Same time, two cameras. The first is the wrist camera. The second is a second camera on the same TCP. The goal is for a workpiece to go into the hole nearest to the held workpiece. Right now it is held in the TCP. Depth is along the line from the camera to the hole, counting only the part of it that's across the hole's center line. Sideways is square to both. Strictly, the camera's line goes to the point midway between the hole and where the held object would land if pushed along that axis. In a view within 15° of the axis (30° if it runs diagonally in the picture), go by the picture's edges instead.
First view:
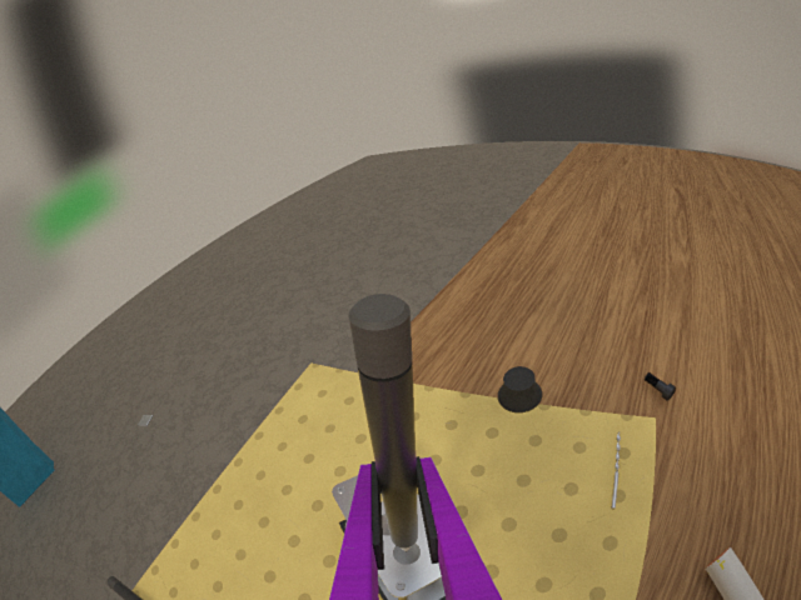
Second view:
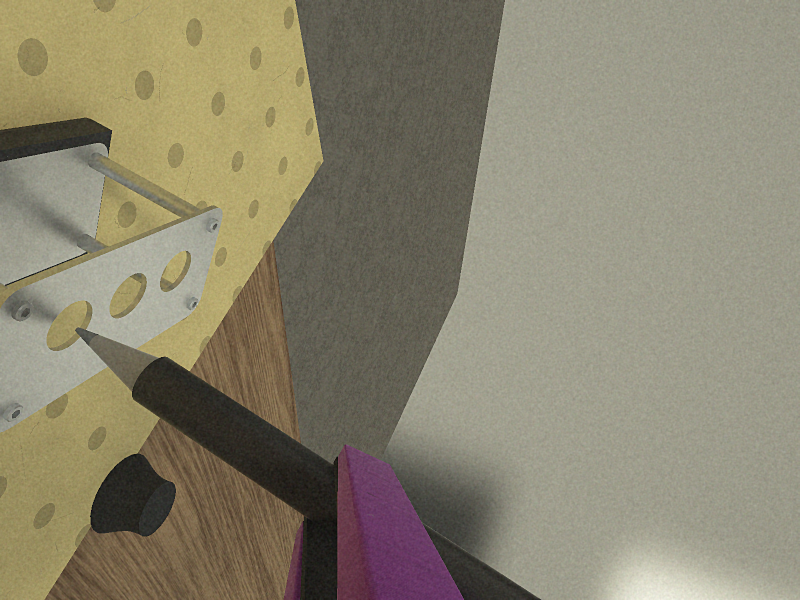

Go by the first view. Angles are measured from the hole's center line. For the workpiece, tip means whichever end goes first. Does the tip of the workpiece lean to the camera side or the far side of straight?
It leans to the far side, by 6°.

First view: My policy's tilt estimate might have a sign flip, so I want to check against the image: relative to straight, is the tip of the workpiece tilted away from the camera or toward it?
The tip is tilted away from the camera.

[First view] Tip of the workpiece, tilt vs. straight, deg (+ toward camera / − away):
-6°
